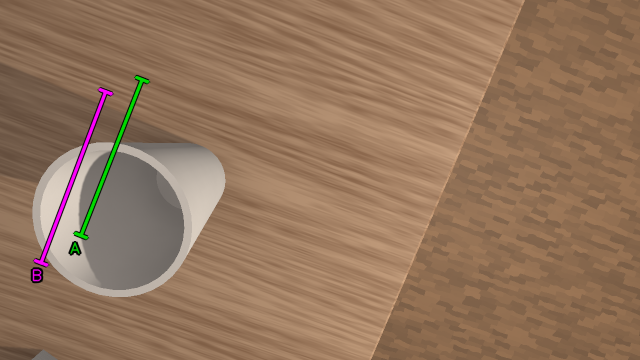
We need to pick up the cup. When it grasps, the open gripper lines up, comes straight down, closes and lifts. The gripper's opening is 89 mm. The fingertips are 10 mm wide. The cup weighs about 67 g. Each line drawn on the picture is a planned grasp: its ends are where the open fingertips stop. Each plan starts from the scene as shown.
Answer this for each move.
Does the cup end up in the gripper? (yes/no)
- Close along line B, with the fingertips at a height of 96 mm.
no
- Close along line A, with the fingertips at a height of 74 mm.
no
